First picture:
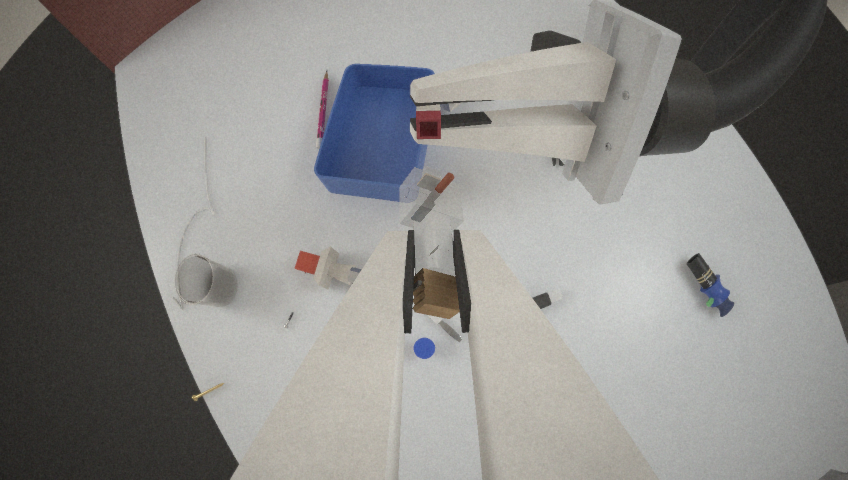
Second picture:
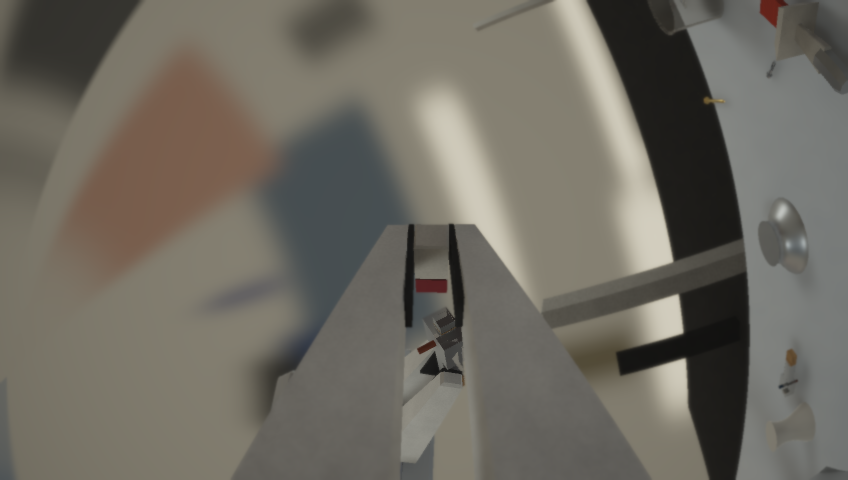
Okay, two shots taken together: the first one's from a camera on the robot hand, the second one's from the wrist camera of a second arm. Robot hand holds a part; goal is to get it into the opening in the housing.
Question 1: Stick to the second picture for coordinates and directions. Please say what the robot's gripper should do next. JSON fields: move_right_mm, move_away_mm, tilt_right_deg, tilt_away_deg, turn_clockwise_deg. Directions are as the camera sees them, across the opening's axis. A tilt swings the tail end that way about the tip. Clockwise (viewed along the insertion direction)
{"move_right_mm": -4.7, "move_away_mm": -0.6, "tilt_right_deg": -6, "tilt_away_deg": 2, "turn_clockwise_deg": -31}

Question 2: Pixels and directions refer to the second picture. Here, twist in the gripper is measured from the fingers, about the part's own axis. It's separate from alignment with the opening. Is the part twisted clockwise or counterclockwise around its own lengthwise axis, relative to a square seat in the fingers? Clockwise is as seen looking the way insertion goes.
Clockwise
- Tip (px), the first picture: (428, 173)
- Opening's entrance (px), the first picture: (428, 129)
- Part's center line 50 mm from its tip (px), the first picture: (436, 282)
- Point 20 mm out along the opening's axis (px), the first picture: (429, 154)
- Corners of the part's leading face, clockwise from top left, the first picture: (425, 165), (440, 171), (431, 182), (416, 176)
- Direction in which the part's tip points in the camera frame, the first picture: [-0.04, -0.81, 0.58]
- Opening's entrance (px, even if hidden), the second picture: (432, 281)
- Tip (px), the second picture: (443, 319)
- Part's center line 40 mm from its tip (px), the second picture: (450, 363)
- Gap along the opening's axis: 27.1 mm
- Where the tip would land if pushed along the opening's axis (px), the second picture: (444, 279)
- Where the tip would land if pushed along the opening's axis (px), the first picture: (427, 138)

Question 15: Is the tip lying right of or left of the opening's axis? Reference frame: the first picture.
Left
